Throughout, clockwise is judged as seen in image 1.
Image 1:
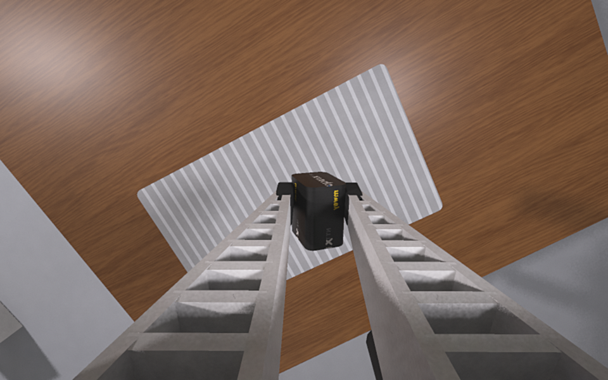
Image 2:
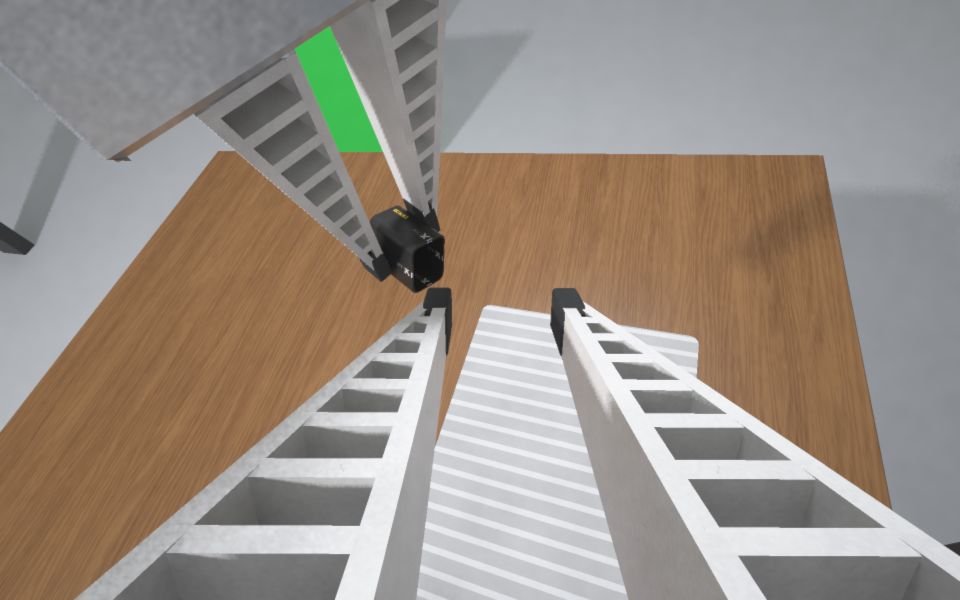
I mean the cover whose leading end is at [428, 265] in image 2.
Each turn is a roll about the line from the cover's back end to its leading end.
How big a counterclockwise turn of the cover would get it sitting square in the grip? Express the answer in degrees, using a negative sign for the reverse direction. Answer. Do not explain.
-19
